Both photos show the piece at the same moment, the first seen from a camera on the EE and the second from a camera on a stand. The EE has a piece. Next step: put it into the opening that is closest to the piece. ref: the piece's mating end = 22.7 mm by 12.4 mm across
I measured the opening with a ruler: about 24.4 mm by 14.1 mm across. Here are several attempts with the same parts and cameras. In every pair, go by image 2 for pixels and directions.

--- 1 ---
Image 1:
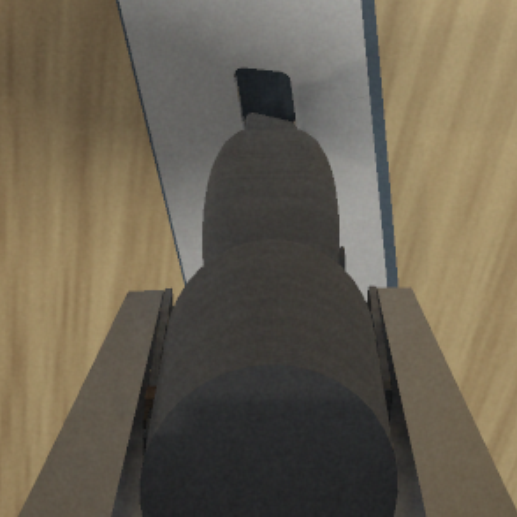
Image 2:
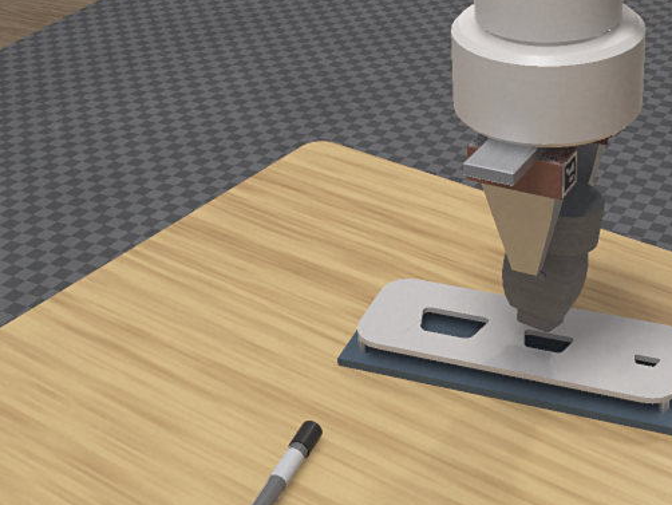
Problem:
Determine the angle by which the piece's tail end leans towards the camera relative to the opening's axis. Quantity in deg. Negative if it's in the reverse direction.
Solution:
2.6
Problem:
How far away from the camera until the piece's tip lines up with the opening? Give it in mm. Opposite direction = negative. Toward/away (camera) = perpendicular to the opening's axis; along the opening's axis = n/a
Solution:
-0.4
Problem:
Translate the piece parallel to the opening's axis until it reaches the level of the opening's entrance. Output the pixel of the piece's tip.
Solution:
x=536, y=340

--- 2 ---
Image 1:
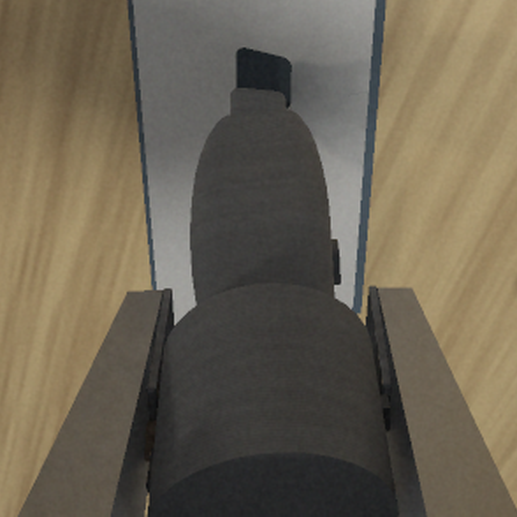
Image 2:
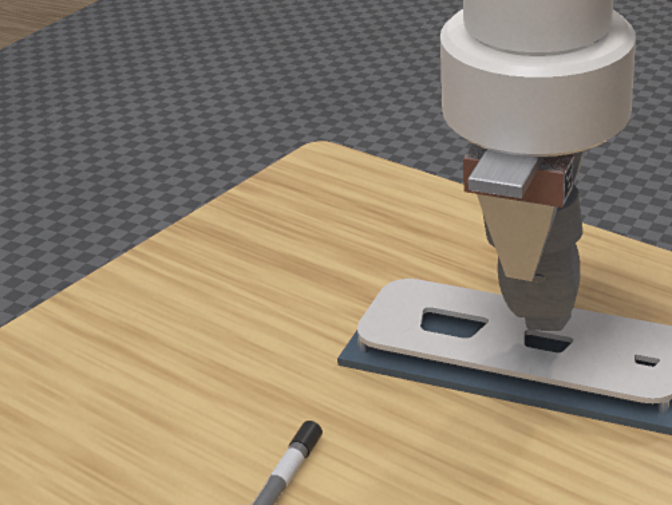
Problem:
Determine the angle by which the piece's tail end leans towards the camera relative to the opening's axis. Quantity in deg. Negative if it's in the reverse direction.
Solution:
2.6
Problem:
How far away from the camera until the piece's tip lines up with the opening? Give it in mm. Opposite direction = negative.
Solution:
-0.1
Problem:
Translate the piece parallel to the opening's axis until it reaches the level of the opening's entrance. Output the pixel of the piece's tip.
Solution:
x=546, y=341

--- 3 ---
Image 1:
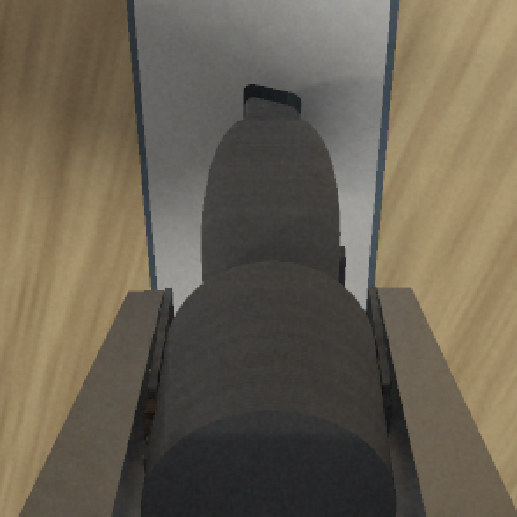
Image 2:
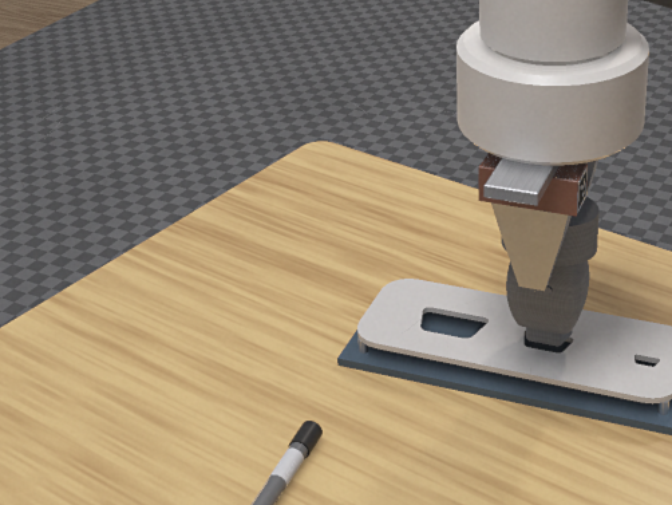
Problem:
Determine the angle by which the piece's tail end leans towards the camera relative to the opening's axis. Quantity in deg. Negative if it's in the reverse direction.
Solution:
0.0
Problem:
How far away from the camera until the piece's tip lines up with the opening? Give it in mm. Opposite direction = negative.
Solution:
0.0
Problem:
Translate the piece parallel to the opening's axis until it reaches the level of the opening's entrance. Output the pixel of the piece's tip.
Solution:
x=546, y=341
